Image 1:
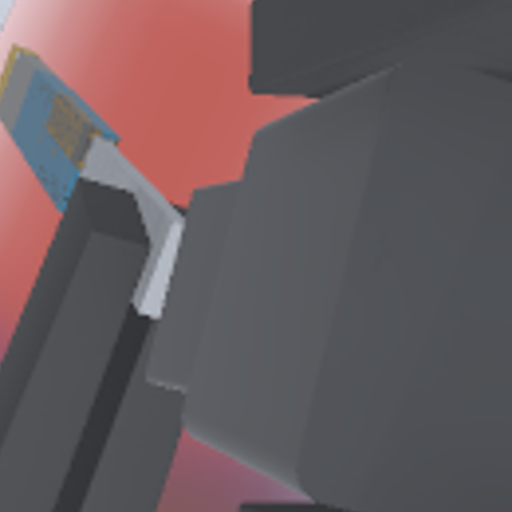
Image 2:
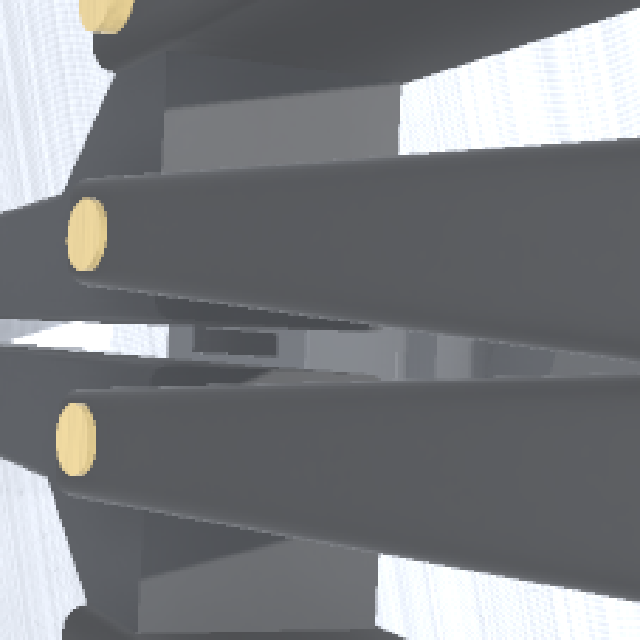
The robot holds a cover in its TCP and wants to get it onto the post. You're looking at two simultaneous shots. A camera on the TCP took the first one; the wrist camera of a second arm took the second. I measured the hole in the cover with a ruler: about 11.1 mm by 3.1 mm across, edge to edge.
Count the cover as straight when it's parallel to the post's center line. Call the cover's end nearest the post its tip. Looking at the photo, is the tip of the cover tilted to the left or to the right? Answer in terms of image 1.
To the left.

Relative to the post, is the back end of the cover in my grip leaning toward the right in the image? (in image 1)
Yes

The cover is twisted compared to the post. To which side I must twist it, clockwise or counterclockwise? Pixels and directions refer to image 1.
Clockwise

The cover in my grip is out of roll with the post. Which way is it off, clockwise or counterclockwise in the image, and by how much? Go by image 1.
Counterclockwise, by 2.9°.

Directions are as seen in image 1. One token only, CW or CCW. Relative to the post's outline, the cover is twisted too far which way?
CCW

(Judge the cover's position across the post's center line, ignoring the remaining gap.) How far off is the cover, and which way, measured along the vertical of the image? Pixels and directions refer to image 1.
3.5 mm toward the top

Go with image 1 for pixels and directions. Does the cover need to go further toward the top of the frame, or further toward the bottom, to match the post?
Further toward the bottom

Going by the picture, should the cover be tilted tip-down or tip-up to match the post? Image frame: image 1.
tip-up

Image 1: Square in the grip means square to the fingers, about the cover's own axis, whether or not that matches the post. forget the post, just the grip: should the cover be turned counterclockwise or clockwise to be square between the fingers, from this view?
counterclockwise
